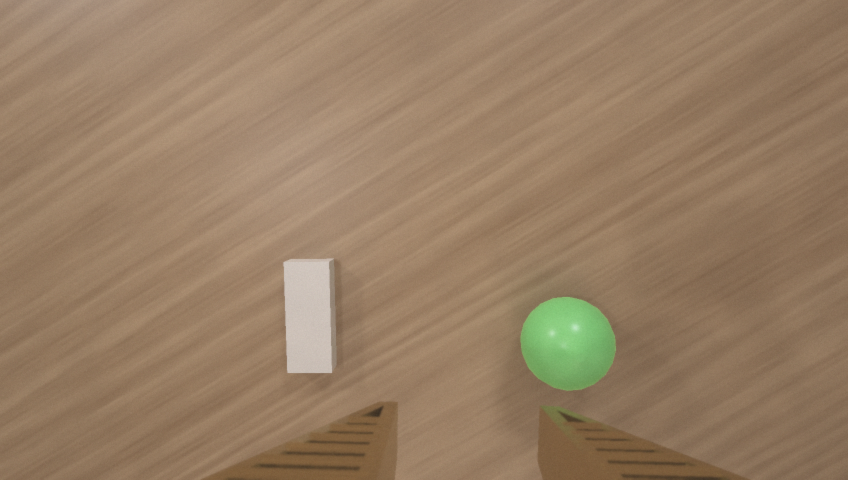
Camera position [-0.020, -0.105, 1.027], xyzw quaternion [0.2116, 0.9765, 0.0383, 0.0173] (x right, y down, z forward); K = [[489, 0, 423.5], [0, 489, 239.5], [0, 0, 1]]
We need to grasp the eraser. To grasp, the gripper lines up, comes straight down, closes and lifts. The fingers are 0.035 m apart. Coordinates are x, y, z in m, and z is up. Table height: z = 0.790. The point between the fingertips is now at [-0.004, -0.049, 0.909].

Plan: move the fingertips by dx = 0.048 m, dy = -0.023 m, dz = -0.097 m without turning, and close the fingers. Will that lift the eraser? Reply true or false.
false
